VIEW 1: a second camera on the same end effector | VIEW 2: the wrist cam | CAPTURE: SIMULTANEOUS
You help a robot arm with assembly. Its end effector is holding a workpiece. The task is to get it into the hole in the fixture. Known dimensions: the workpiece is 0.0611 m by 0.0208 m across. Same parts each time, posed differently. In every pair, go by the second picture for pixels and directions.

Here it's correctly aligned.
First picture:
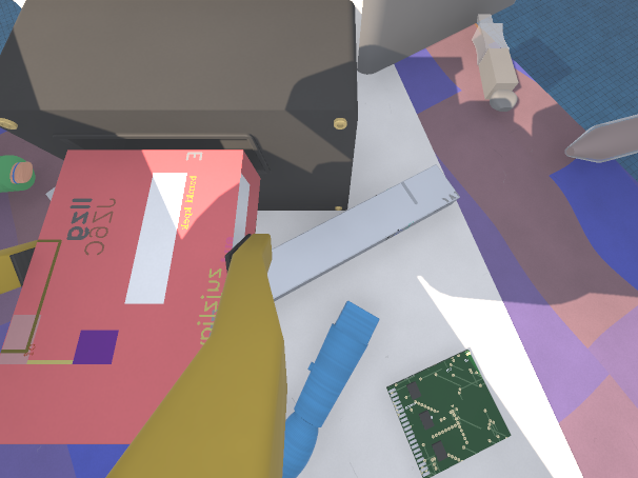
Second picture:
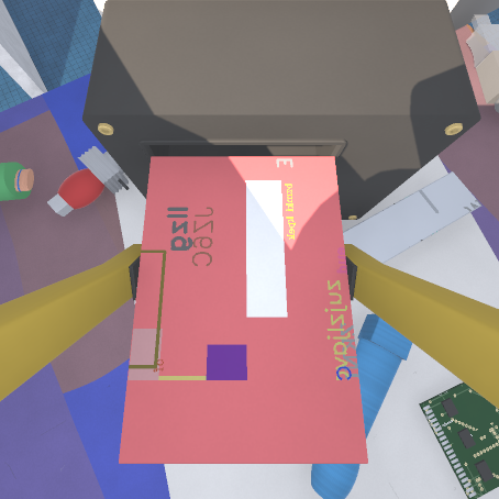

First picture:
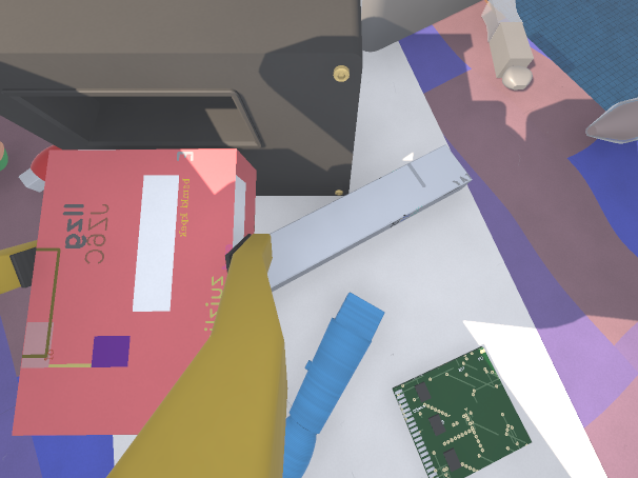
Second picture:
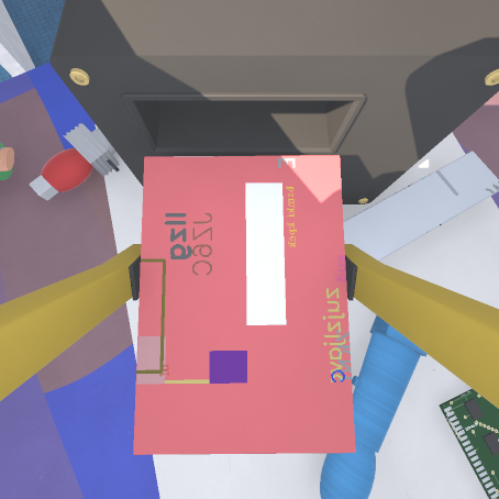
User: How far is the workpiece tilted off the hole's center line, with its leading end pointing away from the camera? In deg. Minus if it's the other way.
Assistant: -9

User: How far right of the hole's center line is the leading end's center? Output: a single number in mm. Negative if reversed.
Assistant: -0.5

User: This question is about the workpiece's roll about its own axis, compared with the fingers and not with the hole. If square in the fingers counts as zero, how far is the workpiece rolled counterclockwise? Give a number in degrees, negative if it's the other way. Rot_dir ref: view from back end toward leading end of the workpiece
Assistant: 0

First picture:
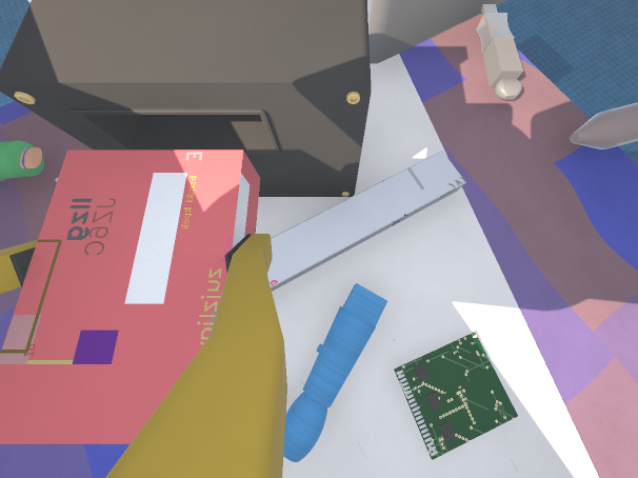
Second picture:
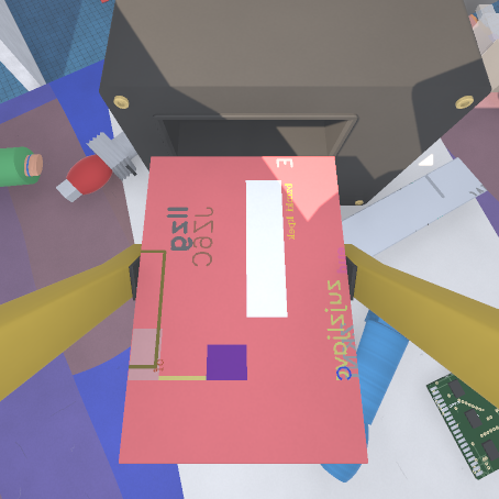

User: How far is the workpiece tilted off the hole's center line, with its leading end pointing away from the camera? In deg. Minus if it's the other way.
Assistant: 0

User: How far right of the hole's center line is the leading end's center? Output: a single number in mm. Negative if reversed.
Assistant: -4.3

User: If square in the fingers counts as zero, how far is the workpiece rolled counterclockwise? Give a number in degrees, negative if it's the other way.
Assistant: 0

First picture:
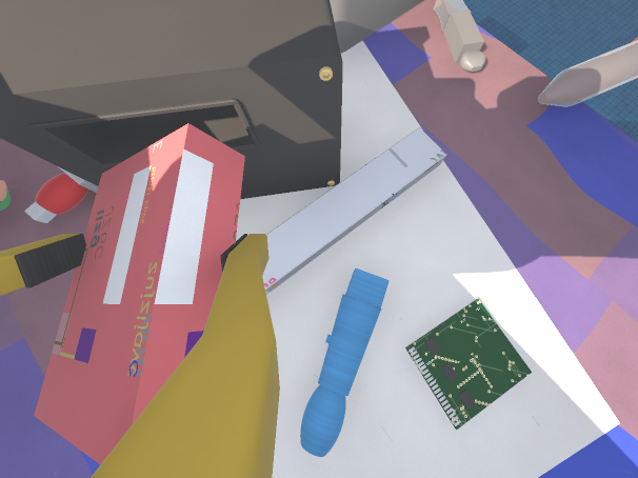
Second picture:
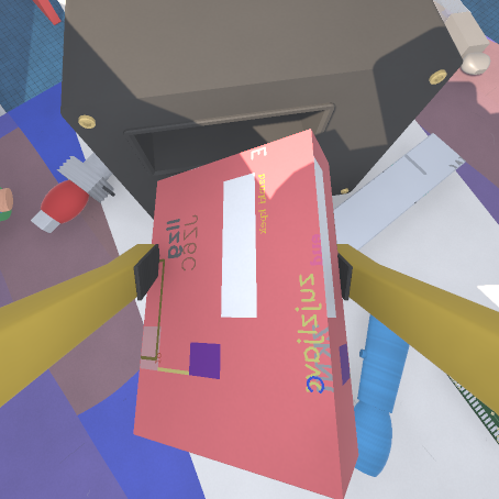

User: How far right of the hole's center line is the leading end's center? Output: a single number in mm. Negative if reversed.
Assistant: 0.2

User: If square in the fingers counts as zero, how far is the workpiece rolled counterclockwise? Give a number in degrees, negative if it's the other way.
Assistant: 31

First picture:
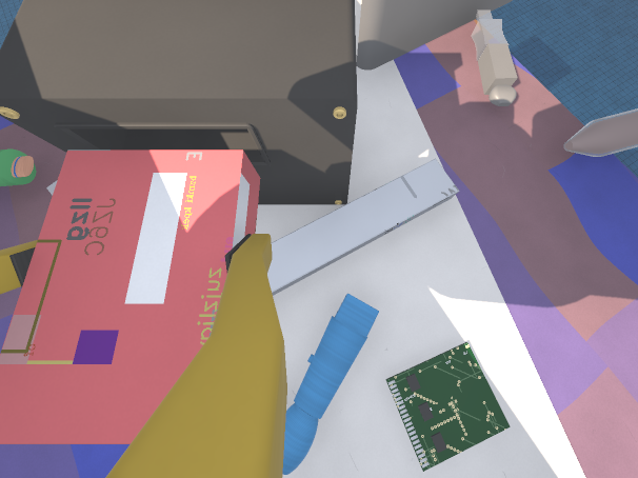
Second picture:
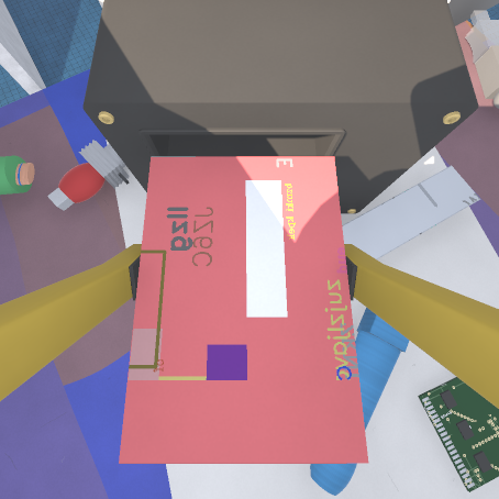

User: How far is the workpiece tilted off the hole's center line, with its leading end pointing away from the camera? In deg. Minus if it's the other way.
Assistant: 0

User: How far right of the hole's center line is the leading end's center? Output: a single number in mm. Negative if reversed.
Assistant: 0.1

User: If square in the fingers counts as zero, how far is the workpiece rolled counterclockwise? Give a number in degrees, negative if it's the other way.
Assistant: 0

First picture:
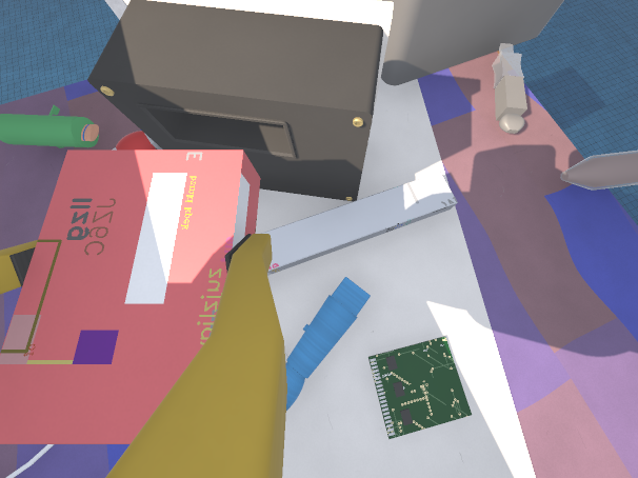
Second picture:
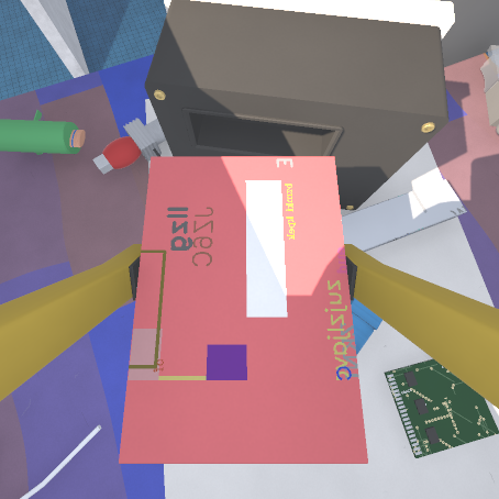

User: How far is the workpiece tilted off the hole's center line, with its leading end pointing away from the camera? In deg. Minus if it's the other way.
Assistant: 0

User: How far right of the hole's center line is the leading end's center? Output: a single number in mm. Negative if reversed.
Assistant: -4.8

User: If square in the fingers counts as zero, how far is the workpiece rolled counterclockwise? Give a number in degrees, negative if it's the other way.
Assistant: 0
